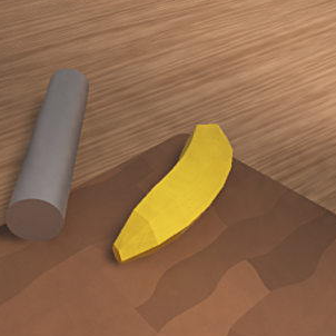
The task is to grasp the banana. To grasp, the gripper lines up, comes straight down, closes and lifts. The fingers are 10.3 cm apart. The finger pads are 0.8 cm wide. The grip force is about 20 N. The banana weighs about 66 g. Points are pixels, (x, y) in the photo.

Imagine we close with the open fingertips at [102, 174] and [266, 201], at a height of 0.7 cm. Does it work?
Yes
